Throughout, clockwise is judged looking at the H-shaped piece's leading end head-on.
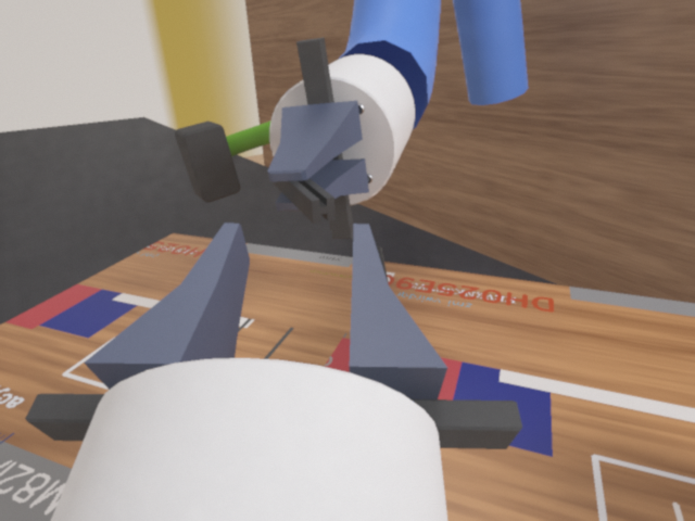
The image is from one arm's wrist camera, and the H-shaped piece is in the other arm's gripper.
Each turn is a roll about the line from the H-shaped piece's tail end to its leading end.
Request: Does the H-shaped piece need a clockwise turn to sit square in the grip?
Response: No
